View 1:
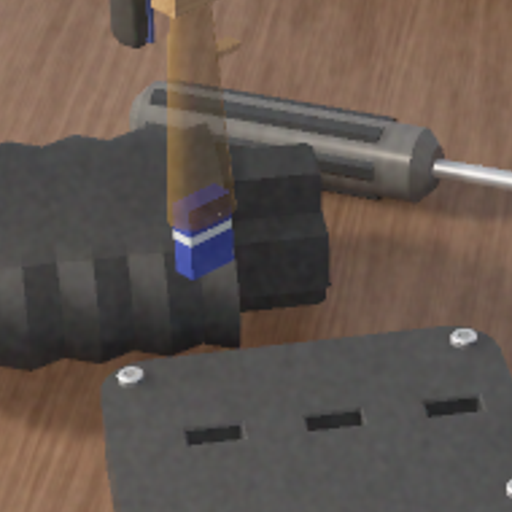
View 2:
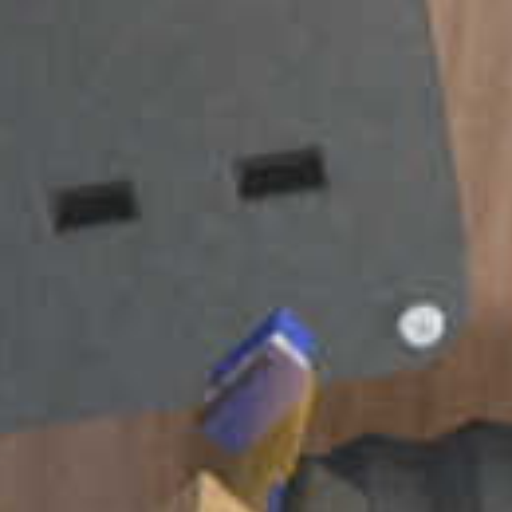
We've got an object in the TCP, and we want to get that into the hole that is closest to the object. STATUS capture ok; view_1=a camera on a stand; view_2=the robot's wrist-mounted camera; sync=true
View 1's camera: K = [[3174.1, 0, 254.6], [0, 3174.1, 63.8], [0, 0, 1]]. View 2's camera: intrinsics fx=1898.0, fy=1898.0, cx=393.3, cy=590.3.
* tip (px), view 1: [205, 266]
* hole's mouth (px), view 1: [215, 433]
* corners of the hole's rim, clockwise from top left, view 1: [185, 429], [240, 422], [244, 437], [189, 443]
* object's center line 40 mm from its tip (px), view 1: [192, 45]
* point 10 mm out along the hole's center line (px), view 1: [212, 381]
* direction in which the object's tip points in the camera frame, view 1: [0.04, 0.88, 0.47]
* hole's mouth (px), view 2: [277, 175]
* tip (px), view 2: [262, 349]
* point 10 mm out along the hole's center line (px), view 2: [269, 210]
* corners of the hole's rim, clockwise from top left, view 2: [228, 162], [316, 147], [325, 188], [238, 202]
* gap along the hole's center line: 0.0278 m
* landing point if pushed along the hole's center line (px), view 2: [284, 237]
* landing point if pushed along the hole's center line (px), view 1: [213, 410]
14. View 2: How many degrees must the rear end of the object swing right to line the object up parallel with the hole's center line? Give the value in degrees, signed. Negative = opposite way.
0
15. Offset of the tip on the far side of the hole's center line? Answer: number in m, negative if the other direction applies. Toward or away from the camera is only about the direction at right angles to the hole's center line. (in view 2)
+0.0064
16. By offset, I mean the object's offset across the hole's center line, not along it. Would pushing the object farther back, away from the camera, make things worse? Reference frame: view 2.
Yes
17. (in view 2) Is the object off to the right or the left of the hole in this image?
The right
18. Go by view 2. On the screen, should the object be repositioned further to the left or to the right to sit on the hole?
It should be repositioned further to the left.
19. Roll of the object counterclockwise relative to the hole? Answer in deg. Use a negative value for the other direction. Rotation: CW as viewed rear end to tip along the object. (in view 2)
+34
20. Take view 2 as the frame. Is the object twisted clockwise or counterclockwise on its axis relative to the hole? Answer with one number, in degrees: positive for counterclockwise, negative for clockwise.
+34
